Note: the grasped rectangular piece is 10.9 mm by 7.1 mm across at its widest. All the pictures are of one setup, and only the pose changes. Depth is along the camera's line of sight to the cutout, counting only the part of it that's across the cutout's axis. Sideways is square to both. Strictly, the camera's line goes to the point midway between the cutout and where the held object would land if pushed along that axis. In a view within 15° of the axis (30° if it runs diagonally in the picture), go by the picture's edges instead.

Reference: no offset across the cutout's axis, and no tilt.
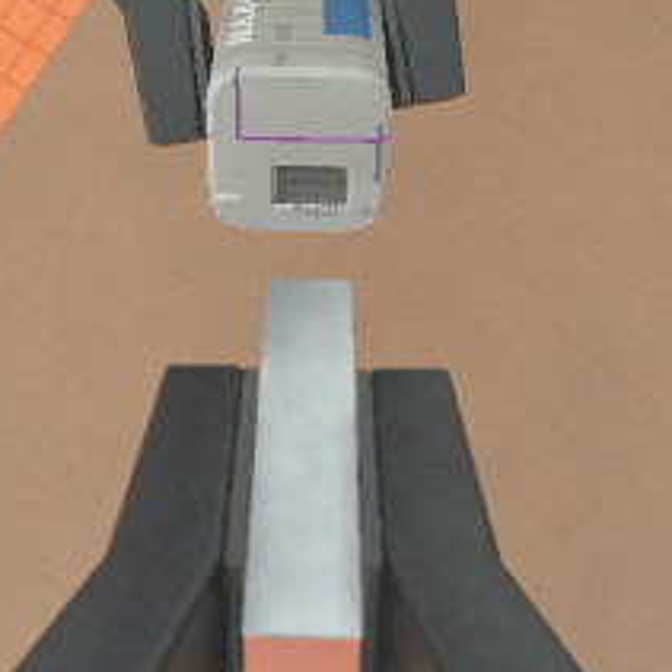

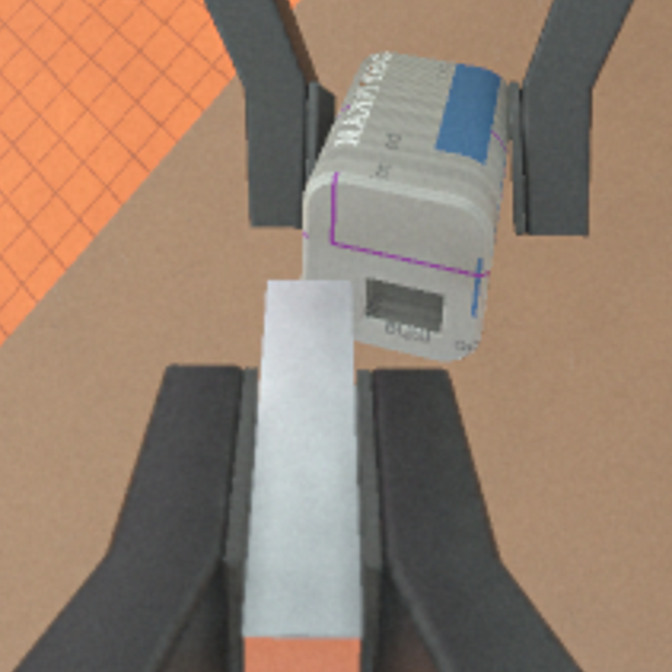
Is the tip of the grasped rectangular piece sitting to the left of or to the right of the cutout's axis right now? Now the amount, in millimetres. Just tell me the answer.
left, 12.8 mm
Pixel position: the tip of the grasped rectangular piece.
(308, 298)
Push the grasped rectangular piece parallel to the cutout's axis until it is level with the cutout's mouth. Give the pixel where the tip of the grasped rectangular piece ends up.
(331, 238)

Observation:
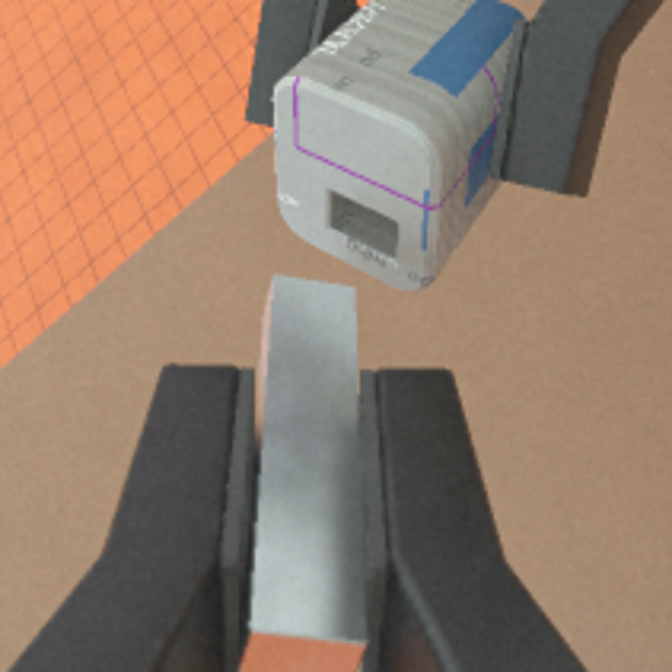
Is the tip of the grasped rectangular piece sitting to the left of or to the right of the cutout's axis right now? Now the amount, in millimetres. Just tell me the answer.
right, 0.8 mm
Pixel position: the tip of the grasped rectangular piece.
(309, 298)
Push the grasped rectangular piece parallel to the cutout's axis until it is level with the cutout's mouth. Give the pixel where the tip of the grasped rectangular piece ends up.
(361, 235)

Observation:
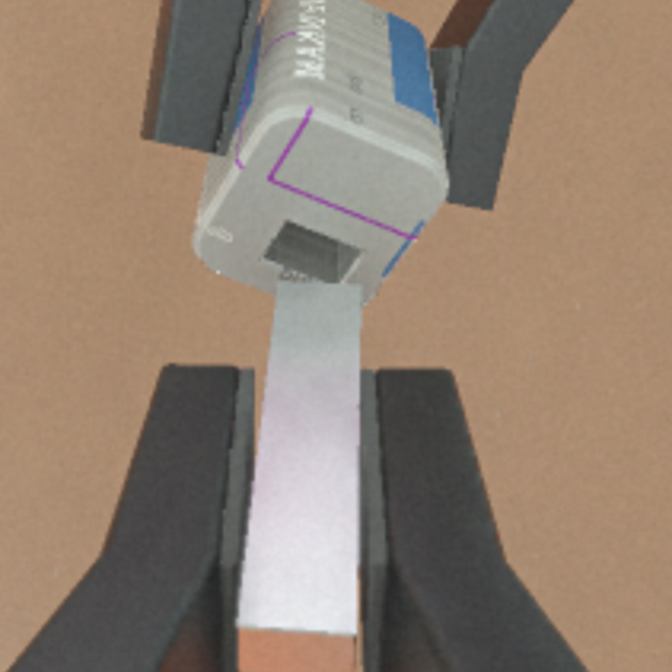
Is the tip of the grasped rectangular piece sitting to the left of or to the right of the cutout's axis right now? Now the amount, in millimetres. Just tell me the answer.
right, 1.1 mm
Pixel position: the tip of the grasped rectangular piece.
(319, 301)
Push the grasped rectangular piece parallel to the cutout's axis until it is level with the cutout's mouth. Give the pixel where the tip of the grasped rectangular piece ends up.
(319, 279)

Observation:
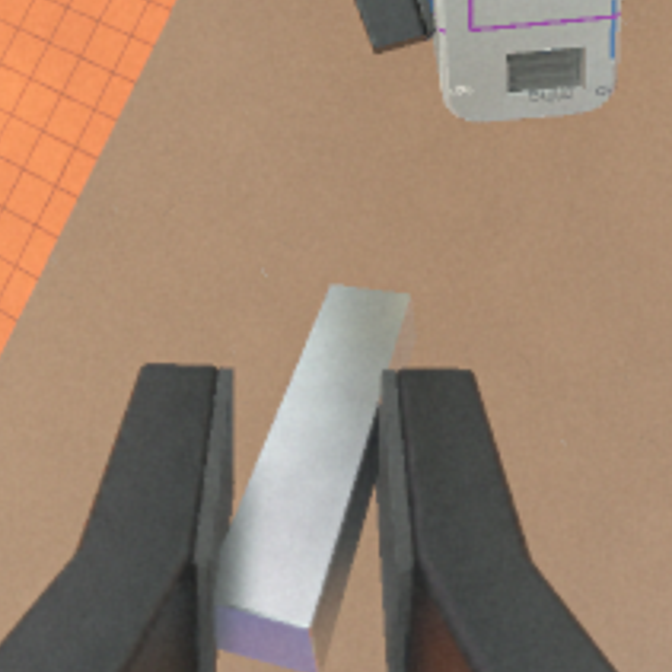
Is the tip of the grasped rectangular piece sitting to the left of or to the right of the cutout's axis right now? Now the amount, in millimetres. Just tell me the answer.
left, 30.0 mm
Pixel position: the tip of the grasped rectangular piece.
(373, 309)
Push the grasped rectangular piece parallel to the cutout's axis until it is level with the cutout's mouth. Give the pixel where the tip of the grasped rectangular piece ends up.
(364, 148)
